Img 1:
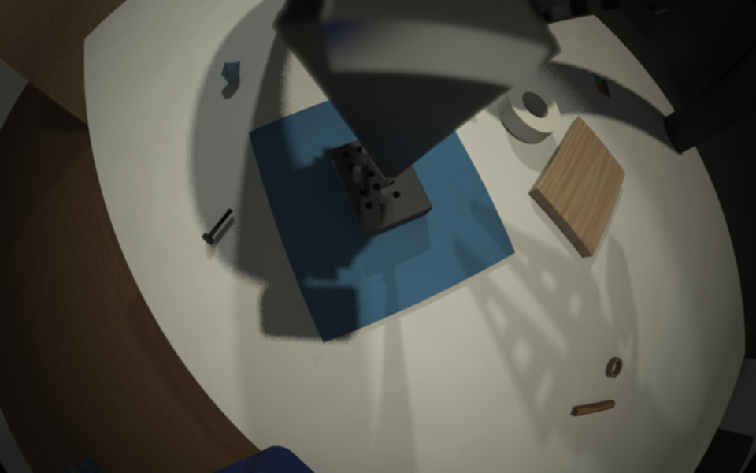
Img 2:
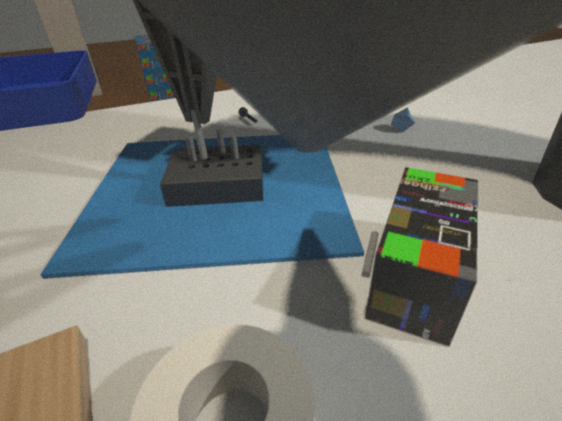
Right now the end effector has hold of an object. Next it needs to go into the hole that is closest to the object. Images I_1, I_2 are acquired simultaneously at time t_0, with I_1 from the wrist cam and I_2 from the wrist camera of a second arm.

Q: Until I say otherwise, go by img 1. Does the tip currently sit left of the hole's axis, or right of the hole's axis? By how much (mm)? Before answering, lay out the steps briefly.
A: Tip at (388, 180), hole at (390, 181)
Gap along the axis ≈ 5.3 mm
Pushed straight in, it lands at (387, 183)
Its miss has a component of 2.0 px left
Scale that way ≈ 1.56 px/mm
Offset = 2.0 / 1.56 = 1.3 mm
Final answer: 1.3 mm left
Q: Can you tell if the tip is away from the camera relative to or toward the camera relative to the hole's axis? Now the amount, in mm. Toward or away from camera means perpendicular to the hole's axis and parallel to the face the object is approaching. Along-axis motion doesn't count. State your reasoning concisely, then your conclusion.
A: Img 1: tip at (388, 180), hole at (390, 181)
Img 2: tip at (204, 157), hole at (205, 165)
Let g be the gap along the axis, d the offset away from img 1's camera, and s the offset to the right in img 1
s ≈ -1.3 mm
In img 1 it looks 0.4 mm out along the axis: 0.36 g + 0.93 d + 0.01 s = 0.4
In img 2 it looks 5.7 mm out along the axis: 0.88 g - 0.37 d - 0.3 s = 5.7
Solving: g = 5.4 mm, d = -1.6 mm
Final answer: 1.6 mm toward
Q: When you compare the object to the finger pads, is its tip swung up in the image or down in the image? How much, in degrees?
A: Can't tell exactly from this view: somewhere between 26 deg up and 12 deg down. I'd look again from closer, or from another side.
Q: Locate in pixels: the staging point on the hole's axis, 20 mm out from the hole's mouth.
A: (394, 169)
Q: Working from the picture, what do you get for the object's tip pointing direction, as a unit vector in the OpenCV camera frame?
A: [-0.05, 0.15, 0.99]
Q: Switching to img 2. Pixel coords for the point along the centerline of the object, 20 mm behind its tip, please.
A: (198, 128)
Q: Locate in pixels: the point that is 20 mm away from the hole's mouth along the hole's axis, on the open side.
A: (200, 138)
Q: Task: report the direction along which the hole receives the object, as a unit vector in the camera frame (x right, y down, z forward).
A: [0.02, 0.81, 0.58]
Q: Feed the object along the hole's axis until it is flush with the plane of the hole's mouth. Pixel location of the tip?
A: (205, 164)
